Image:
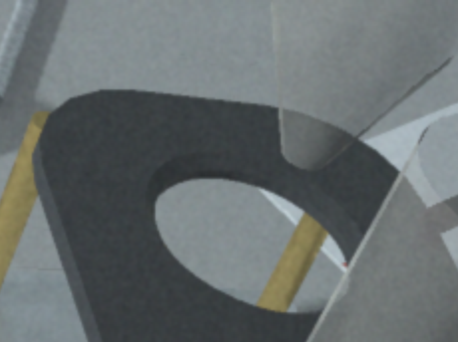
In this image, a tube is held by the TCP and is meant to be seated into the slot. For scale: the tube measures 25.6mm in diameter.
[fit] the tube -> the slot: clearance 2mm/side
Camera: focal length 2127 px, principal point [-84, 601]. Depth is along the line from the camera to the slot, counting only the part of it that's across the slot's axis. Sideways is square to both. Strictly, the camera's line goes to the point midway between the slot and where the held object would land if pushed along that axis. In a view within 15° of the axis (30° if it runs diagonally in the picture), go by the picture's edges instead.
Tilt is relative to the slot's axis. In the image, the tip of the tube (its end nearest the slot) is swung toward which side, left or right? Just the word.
right
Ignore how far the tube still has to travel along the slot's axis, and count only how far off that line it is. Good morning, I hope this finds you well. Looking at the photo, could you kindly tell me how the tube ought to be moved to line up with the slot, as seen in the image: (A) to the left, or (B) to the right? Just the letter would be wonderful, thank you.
A
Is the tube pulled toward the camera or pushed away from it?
pushed
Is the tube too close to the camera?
No.
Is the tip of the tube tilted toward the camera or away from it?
away
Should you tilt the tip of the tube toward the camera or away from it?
toward
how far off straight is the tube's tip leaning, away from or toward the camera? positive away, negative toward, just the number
+3°
